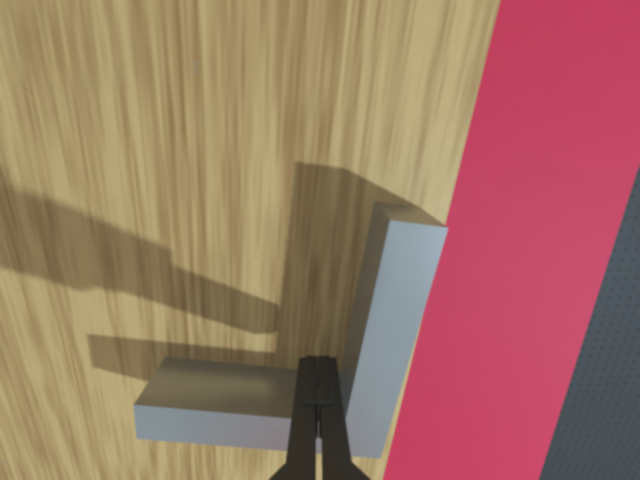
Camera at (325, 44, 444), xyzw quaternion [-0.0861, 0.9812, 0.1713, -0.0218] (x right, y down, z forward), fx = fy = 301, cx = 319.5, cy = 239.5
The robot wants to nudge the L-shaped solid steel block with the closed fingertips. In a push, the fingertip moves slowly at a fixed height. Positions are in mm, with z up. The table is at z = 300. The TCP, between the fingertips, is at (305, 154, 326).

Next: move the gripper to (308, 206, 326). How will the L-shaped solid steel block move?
It slides along with almost no turn.
